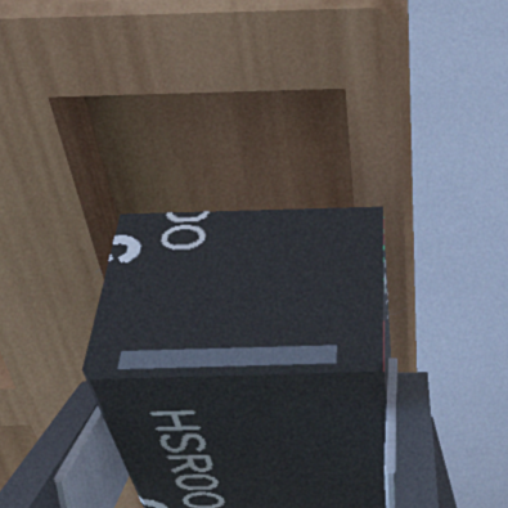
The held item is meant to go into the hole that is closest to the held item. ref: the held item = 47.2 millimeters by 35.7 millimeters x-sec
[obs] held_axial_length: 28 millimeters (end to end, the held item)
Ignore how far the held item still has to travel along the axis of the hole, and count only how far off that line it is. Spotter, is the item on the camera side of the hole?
No

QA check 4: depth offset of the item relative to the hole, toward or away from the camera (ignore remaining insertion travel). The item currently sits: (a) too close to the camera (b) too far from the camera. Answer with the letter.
b

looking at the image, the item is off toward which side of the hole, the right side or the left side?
the right side

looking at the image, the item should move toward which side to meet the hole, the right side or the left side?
the left side

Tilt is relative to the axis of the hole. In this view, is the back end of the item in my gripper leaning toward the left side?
No

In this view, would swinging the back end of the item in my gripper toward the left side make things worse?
No

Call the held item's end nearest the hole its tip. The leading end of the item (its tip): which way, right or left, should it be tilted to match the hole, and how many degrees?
Right, 2°

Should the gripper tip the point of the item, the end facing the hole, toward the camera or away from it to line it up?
Away from it
